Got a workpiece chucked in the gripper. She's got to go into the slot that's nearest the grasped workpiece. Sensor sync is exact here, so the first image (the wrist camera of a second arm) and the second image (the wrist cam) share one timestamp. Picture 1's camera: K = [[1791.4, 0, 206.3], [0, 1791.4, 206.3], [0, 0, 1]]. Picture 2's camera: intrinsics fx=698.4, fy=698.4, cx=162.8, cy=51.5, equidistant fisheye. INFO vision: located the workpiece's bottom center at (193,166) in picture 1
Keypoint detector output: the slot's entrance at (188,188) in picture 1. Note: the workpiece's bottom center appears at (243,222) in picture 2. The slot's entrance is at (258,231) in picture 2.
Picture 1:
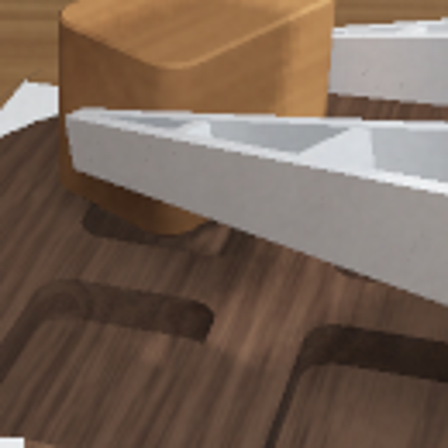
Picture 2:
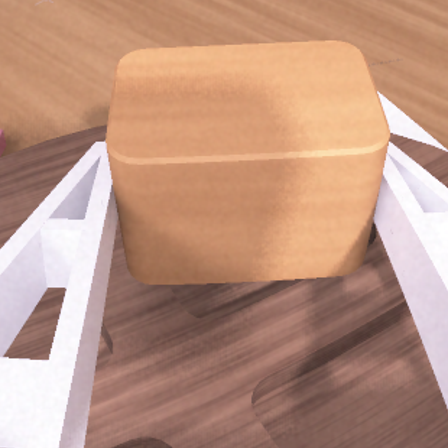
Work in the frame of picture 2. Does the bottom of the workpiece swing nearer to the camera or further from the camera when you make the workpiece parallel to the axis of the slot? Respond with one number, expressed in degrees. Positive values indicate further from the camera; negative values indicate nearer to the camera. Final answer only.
-2
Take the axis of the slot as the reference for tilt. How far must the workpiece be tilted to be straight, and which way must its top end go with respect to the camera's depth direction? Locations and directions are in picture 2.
2 degrees, top end away from the camera
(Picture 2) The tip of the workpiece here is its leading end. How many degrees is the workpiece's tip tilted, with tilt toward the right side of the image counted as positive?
2°
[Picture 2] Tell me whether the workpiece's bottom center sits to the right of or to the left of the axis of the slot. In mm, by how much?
3 mm left
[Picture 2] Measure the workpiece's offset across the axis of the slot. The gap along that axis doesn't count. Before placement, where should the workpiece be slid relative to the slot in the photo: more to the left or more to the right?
It should be slid more to the right.
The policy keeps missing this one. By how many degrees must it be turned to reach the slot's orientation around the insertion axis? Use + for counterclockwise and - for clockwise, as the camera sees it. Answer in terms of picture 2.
28°
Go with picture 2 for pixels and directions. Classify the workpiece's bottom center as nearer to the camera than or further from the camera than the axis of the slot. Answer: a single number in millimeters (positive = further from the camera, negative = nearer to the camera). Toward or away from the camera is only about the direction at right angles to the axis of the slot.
-4
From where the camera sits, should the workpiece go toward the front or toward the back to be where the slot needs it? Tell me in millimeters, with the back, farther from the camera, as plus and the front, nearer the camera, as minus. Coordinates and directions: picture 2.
+4 mm
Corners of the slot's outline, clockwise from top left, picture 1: (142,125), (293,148), (241,261), (72,233)
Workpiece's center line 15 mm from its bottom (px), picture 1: (196,72)
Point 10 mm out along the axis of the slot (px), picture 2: (263,189)
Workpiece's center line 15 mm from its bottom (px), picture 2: (244,153)
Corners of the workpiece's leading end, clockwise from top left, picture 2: (136,175), (341,165), (365,273), (129,284)
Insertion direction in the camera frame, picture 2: [0.02, 0.83, 0.56]
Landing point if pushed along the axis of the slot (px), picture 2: (241,246)
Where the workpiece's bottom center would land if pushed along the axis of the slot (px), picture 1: (191,203)
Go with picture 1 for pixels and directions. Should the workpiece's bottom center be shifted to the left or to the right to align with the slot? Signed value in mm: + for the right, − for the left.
0
